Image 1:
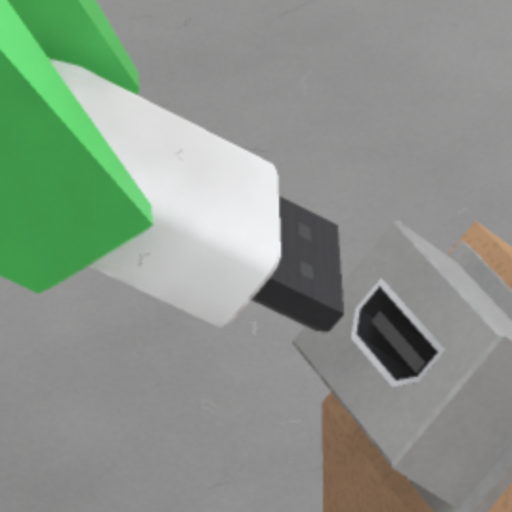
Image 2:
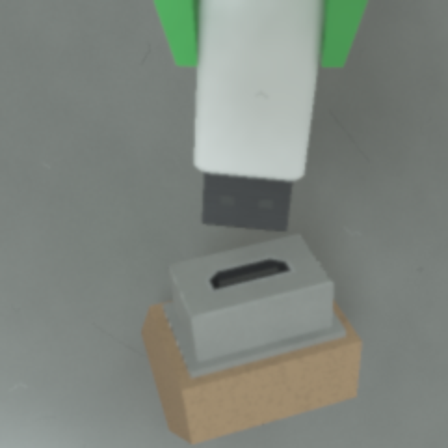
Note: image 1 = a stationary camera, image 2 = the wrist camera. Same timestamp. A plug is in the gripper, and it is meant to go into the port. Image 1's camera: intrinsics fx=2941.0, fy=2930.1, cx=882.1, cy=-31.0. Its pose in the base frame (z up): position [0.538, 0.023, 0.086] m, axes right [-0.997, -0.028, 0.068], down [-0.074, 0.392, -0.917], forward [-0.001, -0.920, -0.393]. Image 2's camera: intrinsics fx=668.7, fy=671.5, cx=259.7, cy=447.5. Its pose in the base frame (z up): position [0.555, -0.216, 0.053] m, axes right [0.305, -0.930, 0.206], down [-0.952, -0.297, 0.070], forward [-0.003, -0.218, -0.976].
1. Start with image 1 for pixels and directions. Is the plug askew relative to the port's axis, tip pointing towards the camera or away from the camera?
Towards
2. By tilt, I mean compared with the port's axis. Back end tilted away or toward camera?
away
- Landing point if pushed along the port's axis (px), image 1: (400, 332)
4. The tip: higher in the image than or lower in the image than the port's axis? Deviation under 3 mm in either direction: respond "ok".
ok
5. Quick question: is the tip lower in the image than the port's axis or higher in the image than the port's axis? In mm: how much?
Higher, 0.8 mm
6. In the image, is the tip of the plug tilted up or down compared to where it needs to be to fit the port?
up
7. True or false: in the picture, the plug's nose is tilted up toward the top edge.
True
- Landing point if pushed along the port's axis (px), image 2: (248, 276)
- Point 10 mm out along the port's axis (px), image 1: (324, 292)
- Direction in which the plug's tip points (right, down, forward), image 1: [0.75, 0.46, 0.48]
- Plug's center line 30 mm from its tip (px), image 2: (261, 9)
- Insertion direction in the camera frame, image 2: [0.04, 0.64, 0.77]
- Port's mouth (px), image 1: (392, 337)
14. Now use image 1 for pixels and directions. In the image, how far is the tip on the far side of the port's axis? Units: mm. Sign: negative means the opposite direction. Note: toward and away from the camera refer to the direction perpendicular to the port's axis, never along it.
-0.5
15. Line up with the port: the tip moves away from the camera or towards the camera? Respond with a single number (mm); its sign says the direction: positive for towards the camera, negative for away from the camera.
-0.5
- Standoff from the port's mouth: 10.4 mm
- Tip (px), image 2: (244, 223)
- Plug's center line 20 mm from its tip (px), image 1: (152, 198)
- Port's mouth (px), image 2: (248, 272)
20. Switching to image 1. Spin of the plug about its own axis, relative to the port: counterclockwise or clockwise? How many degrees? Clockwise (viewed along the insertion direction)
Clockwise, 20°
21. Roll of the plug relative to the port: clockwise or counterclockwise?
Clockwise
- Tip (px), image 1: (329, 284)
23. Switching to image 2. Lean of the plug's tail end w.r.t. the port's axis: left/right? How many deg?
Right, 8°
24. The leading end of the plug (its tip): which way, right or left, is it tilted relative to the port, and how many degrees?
Left, 8°
